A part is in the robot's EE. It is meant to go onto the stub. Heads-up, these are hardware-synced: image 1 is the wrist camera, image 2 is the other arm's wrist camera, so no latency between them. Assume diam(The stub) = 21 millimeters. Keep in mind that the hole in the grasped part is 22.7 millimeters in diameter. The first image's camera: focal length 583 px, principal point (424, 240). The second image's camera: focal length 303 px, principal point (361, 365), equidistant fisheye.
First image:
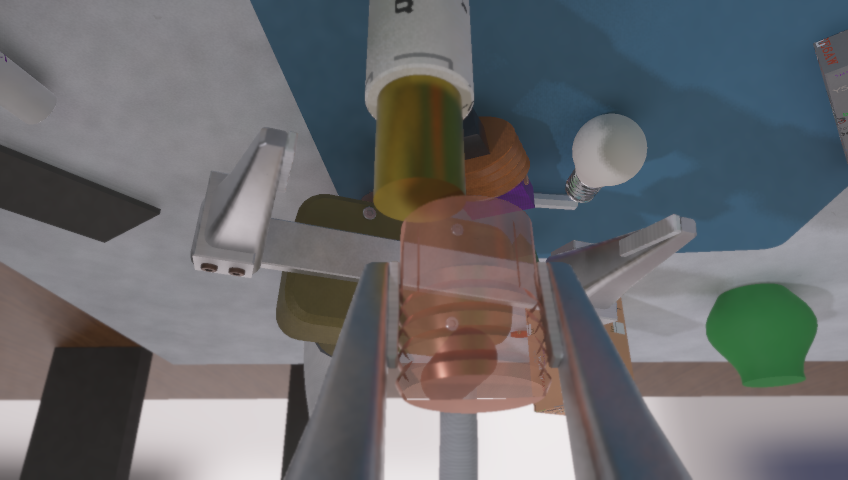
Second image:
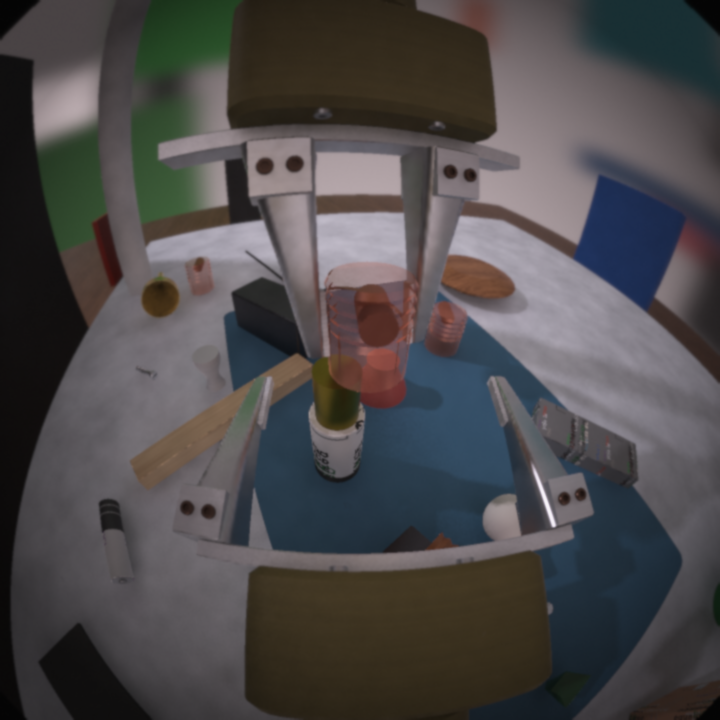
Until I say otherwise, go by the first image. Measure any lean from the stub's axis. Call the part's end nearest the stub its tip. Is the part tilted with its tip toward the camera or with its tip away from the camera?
It's tilted 5° with its tip away from the camera.
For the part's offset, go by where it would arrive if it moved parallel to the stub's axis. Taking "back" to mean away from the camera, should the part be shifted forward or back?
forward
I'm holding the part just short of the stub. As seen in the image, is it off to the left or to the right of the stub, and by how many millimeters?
To the right, 10.5 mm
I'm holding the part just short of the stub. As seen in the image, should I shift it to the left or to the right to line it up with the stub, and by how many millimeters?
To the left, 10.5 mm
